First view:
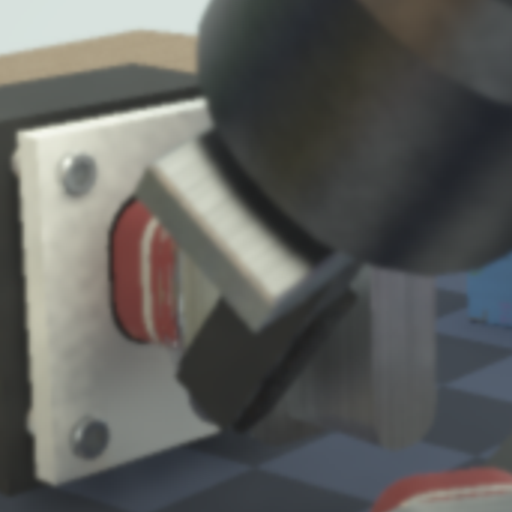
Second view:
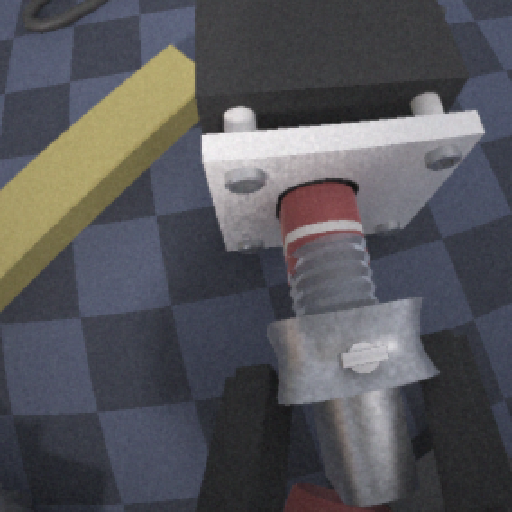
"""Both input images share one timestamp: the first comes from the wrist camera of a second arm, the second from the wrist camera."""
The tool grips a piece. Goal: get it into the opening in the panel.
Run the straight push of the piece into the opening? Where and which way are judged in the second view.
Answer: Yes. It's lined up and straight, so slide it straight in.
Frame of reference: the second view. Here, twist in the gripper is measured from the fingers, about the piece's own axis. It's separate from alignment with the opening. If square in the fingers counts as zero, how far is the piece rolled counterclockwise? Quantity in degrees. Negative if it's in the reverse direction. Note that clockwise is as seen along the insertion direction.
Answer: -19
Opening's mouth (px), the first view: [149, 266]
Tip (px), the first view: [149, 266]
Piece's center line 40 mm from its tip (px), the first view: [352, 323]
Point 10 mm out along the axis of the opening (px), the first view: [196, 279]
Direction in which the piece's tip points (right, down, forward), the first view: [-0.67, -0.14, 0.73]
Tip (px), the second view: [315, 204]
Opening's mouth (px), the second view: [315, 203]
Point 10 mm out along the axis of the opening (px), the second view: [325, 257]
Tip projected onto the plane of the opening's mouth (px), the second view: [314, 203]
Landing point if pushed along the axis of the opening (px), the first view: [148, 266]
